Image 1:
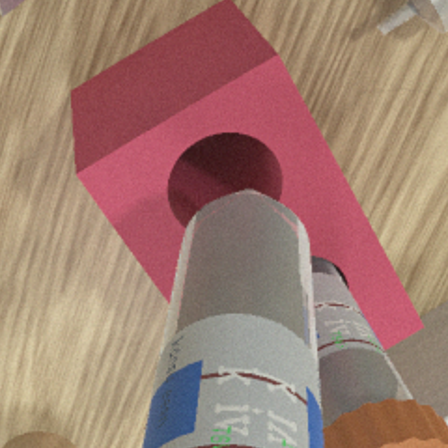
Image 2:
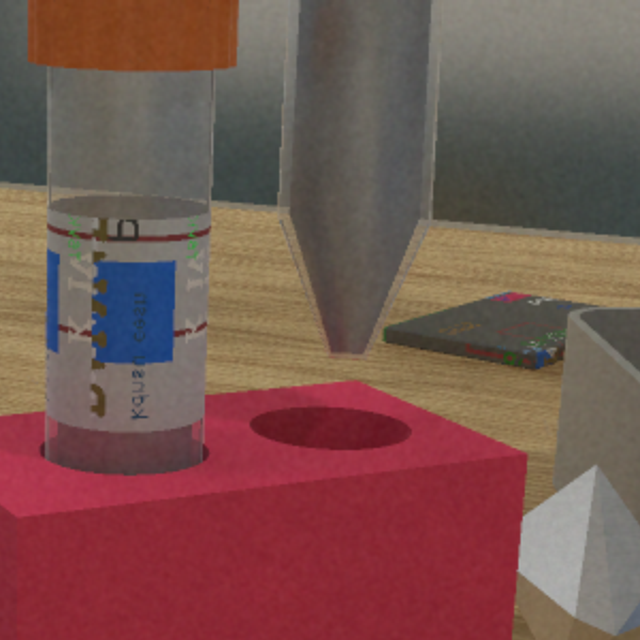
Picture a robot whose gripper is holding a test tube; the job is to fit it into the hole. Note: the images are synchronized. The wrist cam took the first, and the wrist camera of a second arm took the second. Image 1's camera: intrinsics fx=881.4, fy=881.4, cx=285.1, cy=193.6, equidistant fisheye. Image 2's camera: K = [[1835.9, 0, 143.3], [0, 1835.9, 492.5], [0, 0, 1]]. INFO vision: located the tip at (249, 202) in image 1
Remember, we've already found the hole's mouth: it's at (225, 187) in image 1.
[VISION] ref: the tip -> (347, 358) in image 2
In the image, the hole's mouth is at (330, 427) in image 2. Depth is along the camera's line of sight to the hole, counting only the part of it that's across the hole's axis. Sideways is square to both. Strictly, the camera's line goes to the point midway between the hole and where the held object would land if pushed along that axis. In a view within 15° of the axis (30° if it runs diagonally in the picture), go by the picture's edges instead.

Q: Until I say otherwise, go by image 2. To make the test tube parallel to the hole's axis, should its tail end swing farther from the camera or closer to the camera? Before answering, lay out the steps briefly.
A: If it were straight, the test tube would be seen about 77° from end-on
It's seen about 91° from end-on
Its tail end leans 91 - 77 = 14° farther from the camera, so its tip points closer to the camera
Answer: Closer
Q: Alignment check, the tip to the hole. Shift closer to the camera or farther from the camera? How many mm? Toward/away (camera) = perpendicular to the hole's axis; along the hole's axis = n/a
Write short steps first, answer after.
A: Image 2: tip at (347, 358), hole at (330, 427)
Image 1: tip at (249, 202), hole at (225, 187)
Let g be the gap along the axis, d the offset away from image 2's camera, and s the offset to the right in image 2
s ≈ 1.9 mm
In image 2 it looks 10.6 mm out along the axis: 0.96 g + 0.26 d = 10.6
In image 1 it looks 3.1 mm across the axis (right is positive): -0.91 d + 0.42 s = 3.1
Solving: g = 11.7 mm, d = -2.5 mm
Answer: Farther, 2.5 mm
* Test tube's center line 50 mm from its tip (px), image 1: (239, 344)
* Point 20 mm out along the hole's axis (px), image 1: (244, 230)
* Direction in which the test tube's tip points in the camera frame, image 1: [-0.01, -0.42, 0.91]
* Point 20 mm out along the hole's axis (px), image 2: (337, 300)
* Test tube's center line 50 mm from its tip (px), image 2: (364, 24)
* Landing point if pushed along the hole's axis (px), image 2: (342, 432)
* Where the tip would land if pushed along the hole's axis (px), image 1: (237, 178)
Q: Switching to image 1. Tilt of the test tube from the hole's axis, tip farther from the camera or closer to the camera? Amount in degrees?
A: Farther, 6°
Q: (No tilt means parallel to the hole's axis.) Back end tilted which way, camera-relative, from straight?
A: Toward the camera.
